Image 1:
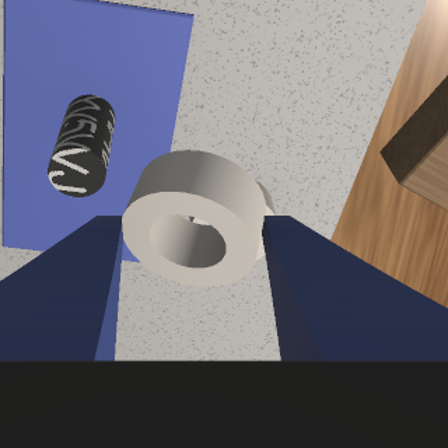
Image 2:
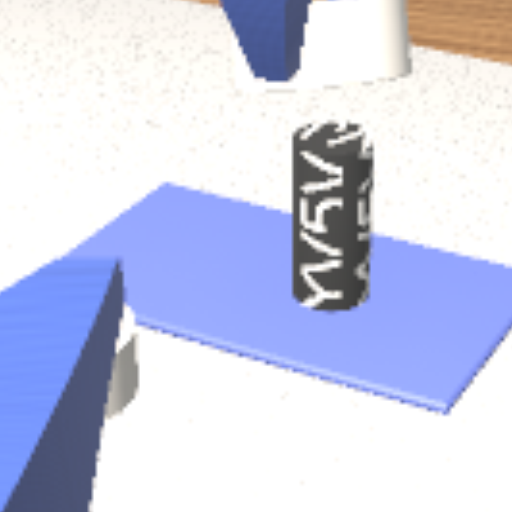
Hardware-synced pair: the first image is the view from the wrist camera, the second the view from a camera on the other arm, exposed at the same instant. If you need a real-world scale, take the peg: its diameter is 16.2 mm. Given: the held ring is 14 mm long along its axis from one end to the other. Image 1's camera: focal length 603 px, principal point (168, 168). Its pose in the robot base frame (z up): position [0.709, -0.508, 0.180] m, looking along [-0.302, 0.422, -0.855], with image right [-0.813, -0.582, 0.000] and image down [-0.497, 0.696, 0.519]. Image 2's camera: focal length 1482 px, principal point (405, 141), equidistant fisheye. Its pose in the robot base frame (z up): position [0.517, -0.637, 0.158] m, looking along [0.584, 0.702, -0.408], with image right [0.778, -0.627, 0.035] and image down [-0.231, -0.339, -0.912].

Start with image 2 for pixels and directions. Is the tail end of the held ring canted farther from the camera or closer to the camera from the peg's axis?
Farther
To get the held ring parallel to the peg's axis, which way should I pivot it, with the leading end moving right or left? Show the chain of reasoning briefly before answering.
Leading end at (323, 81)
10 mm back along its center line: (318, 22)
If it were straight, that would be at (324, 26)
The difference has a component of 6.2 px left
At about 5.91 px/mm, that's 6.2 / 5.91 = 1.0 mm
Its tail end leans asin(1.0 / 10) = 6° that way, so its leading end points right
Answer: Left
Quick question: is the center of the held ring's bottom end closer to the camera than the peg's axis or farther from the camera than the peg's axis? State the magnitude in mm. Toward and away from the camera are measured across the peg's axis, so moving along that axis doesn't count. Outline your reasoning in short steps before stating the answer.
Image 2: leading end at (323, 81), peg at (333, 137)
Image 1: leading end at (201, 199), peg at (76, 173)
Let g be the gap along the axis, d the offset away from image 2's camera, and s the offset to the right in image 2
s ≈ -2.0 mm
In image 2 it looks 9.5 mm out along the axis: 0.91 g + 0.41 d = 9.5
In image 1 it looks 29.5 mm across the axis (right is positive): -0.83 d - 0.56 s = 29.5
Solving: g = 25.8 mm, d = -34.2 mm
Answer: 34.2 mm closer
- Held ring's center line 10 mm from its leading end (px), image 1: (191, 230)
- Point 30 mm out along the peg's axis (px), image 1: (60, 240)
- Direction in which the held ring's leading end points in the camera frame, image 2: [0.08, 0.99, 0.11]
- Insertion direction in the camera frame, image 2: [-0.04, 0.91, 0.41]
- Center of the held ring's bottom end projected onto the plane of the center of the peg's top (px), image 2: (321, 216)
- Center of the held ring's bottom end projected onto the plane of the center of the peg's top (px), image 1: (196, 146)
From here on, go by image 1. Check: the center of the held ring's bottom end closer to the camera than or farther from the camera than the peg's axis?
Closer
